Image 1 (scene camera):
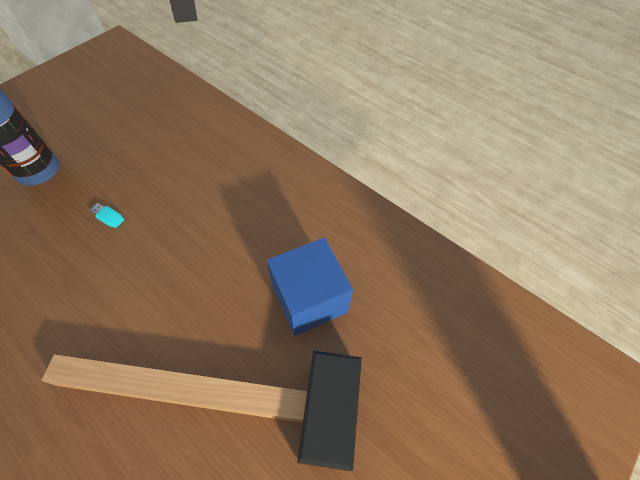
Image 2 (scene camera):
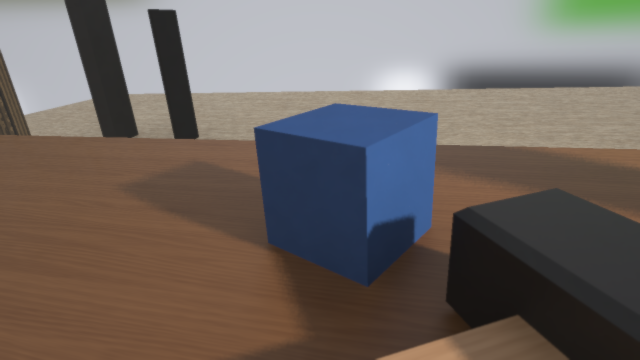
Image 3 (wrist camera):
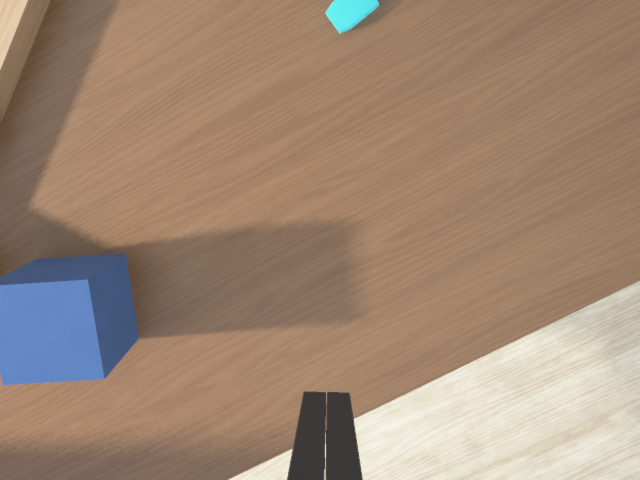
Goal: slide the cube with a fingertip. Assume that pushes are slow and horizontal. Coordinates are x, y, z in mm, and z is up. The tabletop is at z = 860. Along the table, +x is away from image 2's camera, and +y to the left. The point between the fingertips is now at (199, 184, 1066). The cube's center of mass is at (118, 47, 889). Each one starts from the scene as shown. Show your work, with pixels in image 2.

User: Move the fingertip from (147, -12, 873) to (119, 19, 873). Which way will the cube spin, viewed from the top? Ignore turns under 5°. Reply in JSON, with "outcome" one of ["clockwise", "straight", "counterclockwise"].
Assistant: Center of mass: (349, 181)
Path: (454, 181) to (409, 206)
Looking along the push, its line passes 18 mm left of the center of mass.
Pushing on the left turns it clockwise.
Answer: {"outcome": "clockwise"}

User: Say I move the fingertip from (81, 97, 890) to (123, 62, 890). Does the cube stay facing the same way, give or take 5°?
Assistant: Center of mass: (349, 181)
Path: (222, 224) to (318, 177)
Looking along the push, its line passes 14 mm left of the center of mass.
Pushing on the left turns it clockwise.
Answer: No
